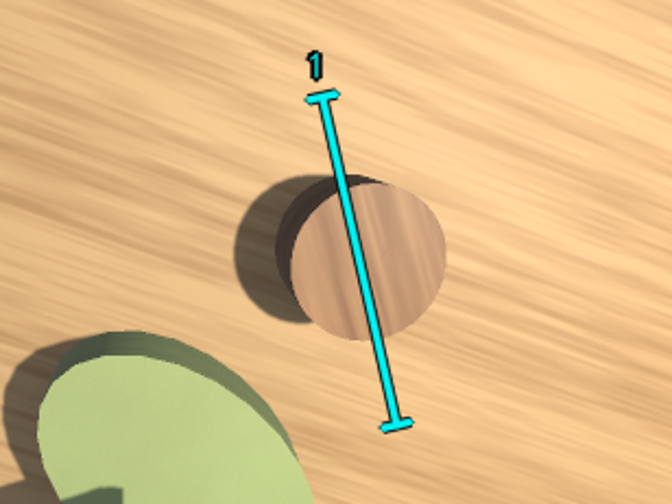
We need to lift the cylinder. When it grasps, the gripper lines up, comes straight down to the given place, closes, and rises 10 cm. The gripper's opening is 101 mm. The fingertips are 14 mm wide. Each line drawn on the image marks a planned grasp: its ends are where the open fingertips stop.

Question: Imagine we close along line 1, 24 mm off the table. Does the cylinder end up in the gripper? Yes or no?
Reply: Yes
